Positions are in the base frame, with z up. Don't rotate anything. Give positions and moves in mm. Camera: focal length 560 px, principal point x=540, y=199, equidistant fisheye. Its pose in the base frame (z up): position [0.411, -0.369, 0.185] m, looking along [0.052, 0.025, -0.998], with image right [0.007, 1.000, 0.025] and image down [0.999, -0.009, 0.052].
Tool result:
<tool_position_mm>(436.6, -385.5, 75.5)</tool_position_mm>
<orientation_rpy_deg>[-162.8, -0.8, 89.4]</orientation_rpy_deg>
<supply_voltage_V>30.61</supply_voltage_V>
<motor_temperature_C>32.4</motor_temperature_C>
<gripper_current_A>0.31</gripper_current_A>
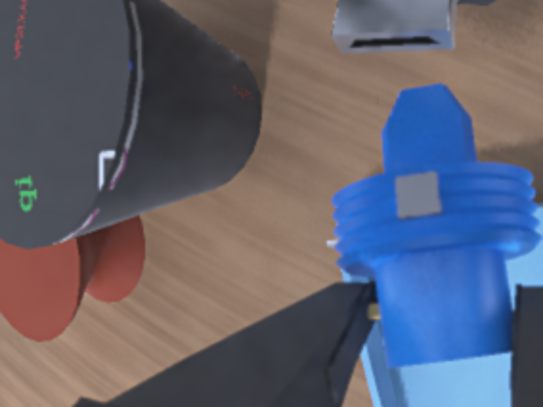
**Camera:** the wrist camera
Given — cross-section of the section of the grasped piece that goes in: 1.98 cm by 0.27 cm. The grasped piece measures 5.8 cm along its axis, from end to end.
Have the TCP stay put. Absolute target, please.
(436.6, -385.5, 75.5)
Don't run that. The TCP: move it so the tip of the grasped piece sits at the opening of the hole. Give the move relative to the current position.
(-10.1, -6.3, 2.5)
